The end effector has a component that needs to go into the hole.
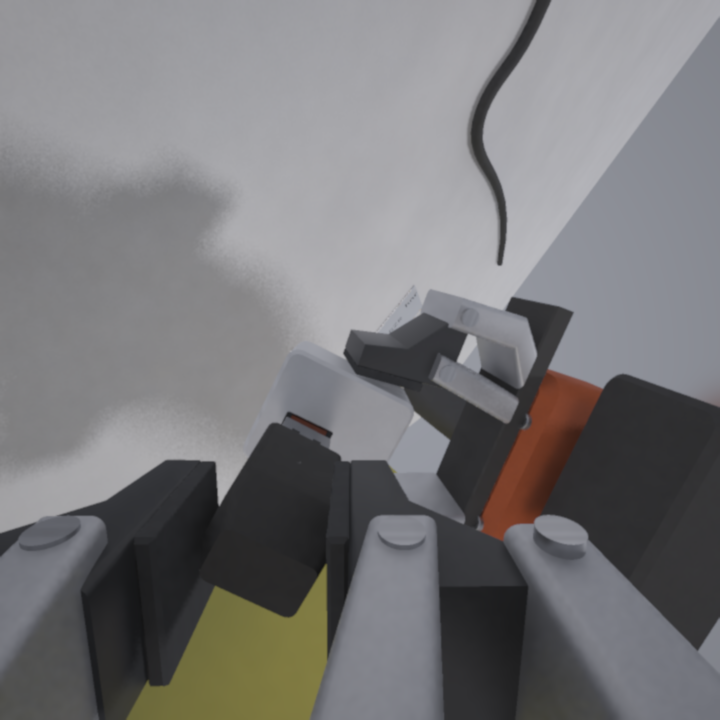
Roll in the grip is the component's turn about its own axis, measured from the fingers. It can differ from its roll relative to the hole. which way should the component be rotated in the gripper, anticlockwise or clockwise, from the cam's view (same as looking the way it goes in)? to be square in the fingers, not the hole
anticlockwise
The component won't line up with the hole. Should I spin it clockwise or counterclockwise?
Spin it 1.9° counterclockwise.
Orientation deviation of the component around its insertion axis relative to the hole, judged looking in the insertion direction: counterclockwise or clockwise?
clockwise
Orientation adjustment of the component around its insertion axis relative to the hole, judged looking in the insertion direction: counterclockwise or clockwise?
counterclockwise
